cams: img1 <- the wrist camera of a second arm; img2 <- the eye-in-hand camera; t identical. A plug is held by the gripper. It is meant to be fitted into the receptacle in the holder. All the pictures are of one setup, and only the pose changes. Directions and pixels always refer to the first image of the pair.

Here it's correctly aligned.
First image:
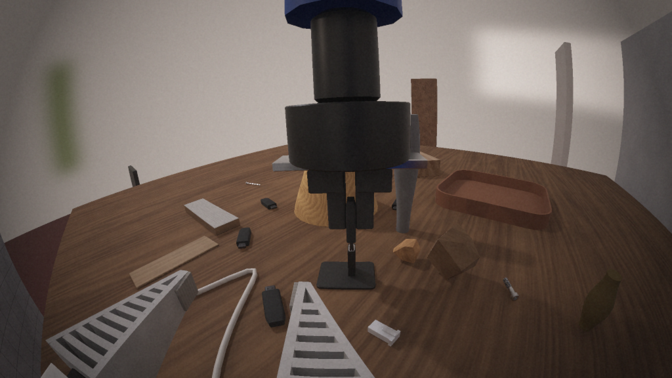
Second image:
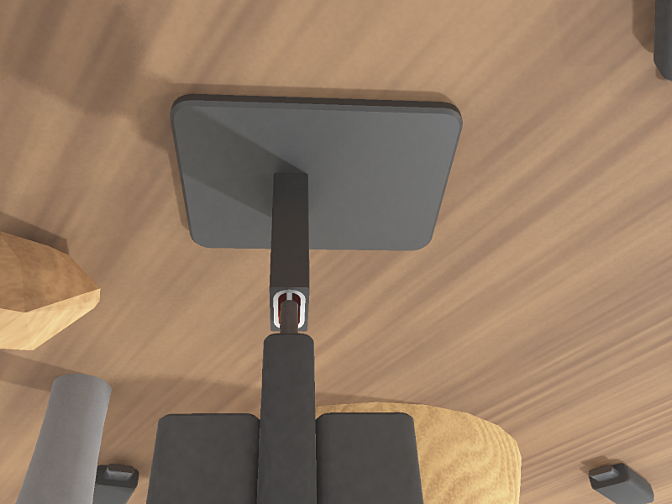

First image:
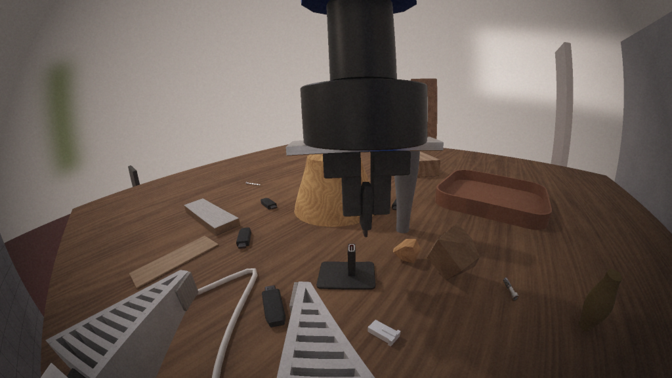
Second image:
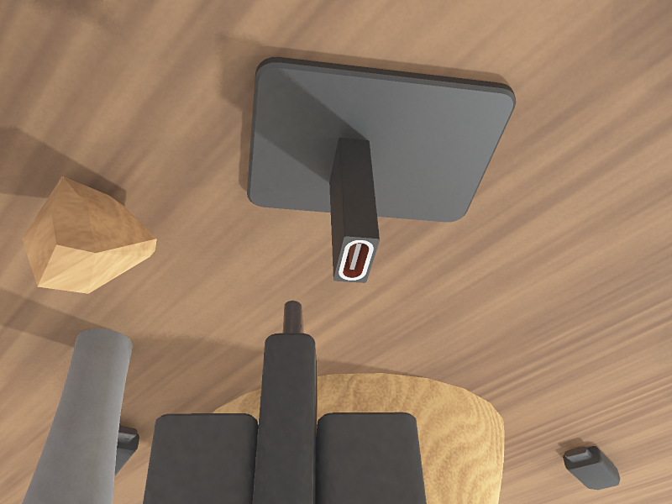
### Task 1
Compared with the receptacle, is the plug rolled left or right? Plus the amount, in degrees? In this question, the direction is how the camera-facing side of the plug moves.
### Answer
right, 10°

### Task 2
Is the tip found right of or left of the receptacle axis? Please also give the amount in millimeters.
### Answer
right, 9.9 mm

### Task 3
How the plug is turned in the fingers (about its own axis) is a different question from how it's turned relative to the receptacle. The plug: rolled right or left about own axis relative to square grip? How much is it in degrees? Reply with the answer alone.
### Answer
right, 4°

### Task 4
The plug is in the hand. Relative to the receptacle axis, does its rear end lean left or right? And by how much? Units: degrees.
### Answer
right, 2°

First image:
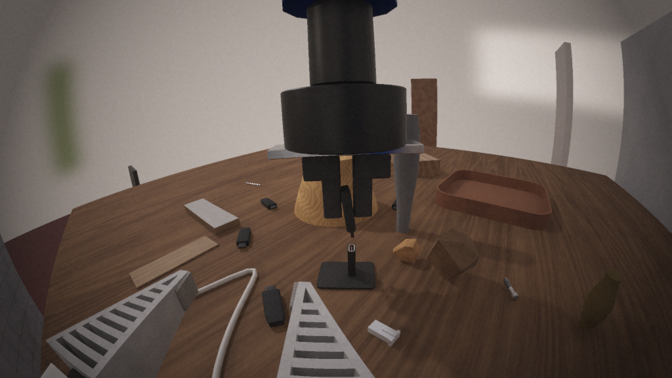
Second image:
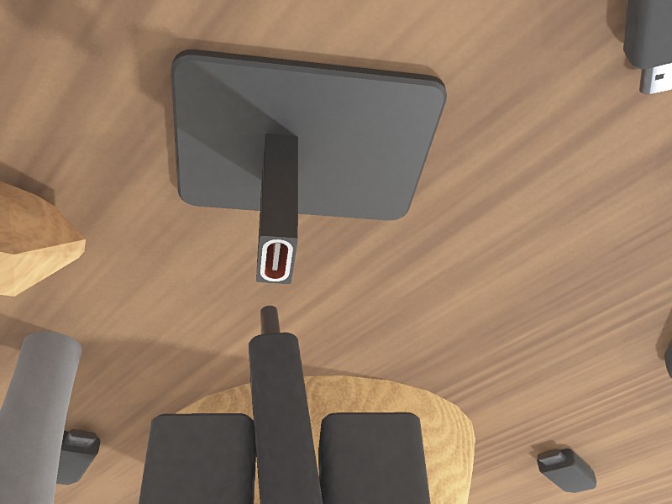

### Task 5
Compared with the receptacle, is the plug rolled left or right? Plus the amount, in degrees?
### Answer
right, 4°

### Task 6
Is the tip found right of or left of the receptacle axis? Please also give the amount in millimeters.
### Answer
right, 0.7 mm

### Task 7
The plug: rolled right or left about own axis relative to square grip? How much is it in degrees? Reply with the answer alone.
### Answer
0°

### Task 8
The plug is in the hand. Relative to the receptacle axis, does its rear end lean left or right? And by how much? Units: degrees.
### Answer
left, 6°

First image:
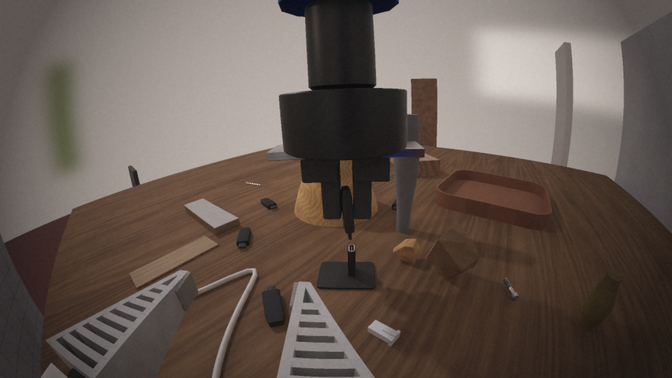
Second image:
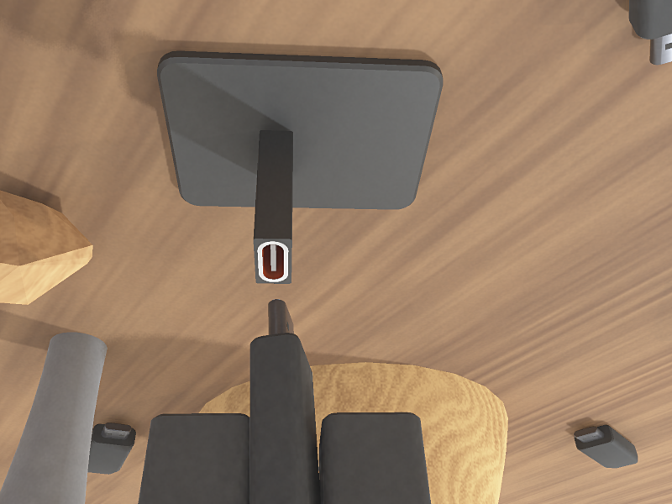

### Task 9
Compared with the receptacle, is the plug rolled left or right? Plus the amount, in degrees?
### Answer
right, 12°

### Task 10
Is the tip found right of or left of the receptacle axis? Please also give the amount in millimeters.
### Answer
left, 1.3 mm

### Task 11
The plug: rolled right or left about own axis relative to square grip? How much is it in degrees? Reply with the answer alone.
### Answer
right, 12°

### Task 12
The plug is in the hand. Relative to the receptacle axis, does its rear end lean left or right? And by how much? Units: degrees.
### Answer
left, 3°

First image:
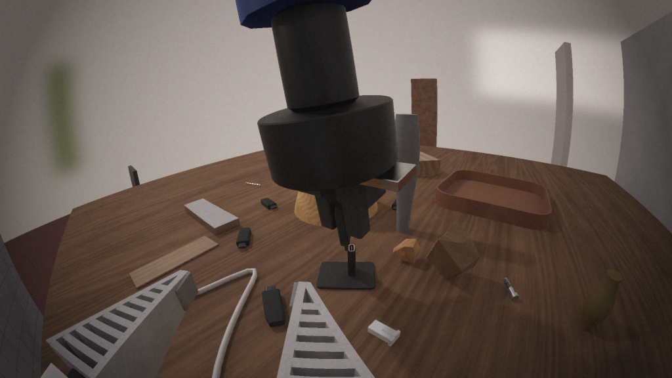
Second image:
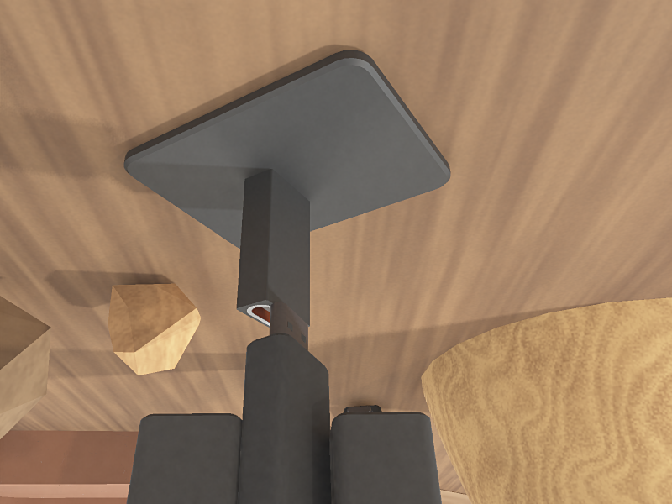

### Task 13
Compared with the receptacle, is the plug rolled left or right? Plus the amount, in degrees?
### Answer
left, 3°

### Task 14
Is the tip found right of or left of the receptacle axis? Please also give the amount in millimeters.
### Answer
left, 3.4 mm

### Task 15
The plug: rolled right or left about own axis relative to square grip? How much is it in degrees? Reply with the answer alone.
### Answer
right, 31°

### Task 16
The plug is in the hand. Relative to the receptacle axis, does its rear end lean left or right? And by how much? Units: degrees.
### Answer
left, 6°

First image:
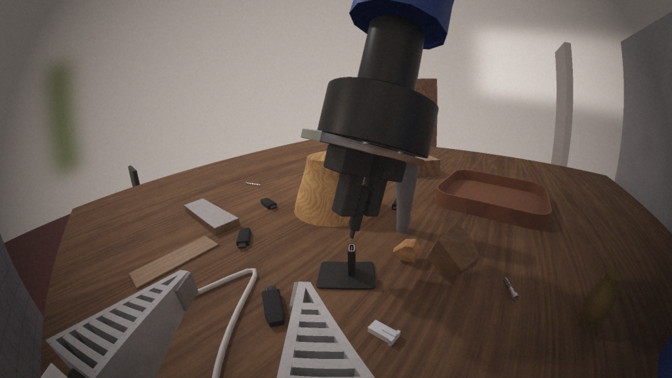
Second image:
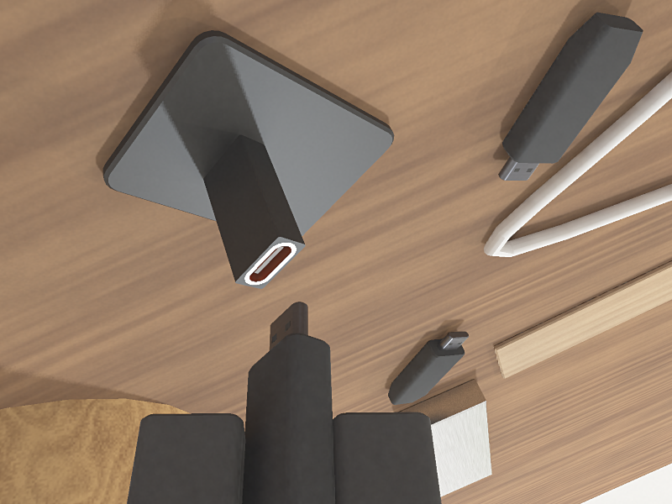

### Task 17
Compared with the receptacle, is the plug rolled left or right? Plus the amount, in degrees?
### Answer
right, 8°

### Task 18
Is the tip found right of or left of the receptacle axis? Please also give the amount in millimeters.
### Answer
left, 0.1 mm

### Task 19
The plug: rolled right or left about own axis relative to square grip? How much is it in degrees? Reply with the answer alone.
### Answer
left, 31°

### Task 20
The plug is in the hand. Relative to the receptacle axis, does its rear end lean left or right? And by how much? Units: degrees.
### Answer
right, 15°
